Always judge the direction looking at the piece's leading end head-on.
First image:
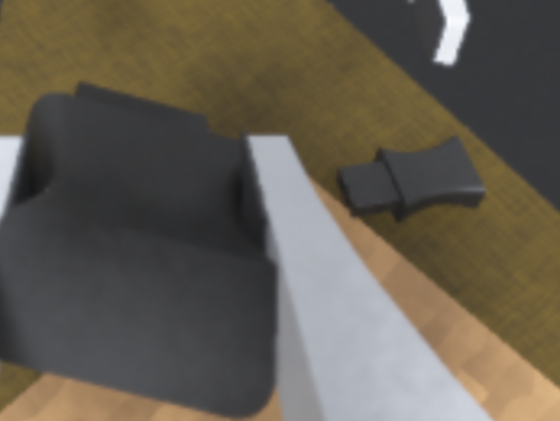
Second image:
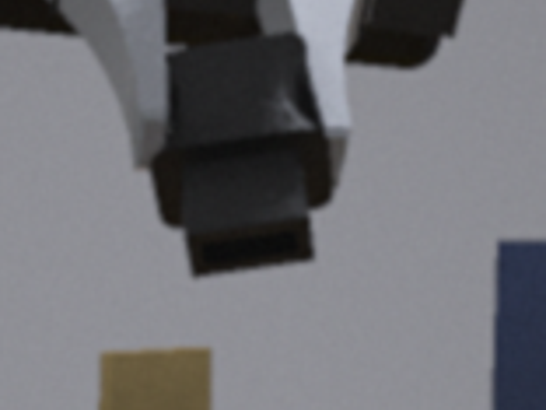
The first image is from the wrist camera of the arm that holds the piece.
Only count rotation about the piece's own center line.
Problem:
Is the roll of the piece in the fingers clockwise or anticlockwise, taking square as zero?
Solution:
Anticlockwise
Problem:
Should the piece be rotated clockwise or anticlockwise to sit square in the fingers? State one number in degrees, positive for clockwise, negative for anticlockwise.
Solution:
16
